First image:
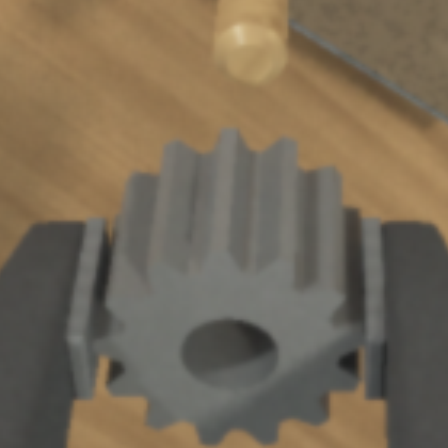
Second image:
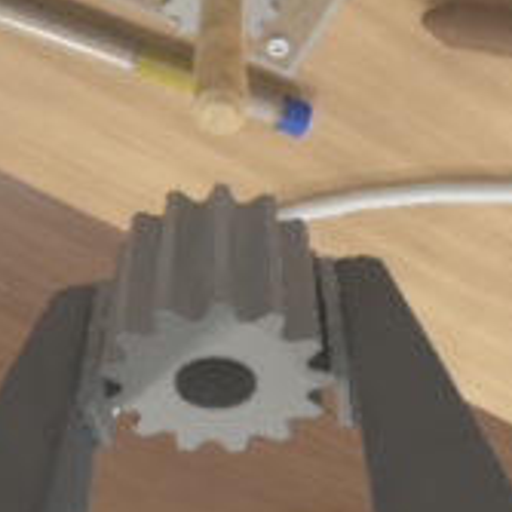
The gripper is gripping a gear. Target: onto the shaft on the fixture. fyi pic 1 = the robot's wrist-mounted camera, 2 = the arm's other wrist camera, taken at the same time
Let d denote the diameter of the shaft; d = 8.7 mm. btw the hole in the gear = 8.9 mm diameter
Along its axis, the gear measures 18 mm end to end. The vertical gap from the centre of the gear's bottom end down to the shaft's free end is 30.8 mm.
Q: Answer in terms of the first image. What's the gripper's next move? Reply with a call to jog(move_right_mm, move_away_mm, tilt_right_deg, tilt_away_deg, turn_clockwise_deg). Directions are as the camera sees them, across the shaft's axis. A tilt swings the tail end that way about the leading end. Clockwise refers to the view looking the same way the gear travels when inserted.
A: jog(0.0, 0.0, 0, 0, 0)
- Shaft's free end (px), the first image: (249,63)
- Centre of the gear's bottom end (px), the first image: (238,229)
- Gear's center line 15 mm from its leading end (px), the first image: (231,331)
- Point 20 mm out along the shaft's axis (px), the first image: (242,165)
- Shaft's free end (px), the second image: (219,117)
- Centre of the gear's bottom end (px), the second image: (217,260)
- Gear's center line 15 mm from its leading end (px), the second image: (215,359)
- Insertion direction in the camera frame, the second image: [0.01, -0.57, 0.82]
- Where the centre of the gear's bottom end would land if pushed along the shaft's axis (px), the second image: (219,117)
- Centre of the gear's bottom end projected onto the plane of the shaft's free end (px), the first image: (249,63)
